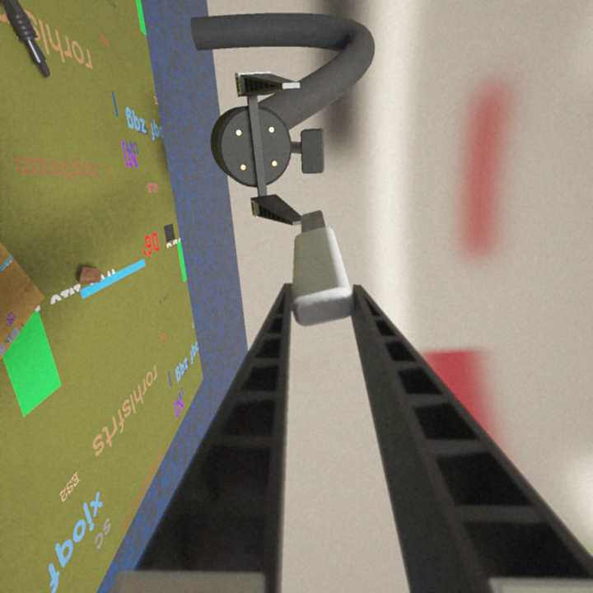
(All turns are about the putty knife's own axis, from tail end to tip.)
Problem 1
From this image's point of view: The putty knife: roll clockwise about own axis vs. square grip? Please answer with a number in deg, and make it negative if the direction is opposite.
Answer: -16
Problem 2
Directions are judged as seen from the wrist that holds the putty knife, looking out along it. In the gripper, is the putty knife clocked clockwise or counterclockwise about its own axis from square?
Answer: counterclockwise
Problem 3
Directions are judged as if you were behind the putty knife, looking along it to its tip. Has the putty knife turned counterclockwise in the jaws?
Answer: yes
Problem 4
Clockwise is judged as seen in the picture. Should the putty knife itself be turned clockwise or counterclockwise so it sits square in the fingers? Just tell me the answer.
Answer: clockwise
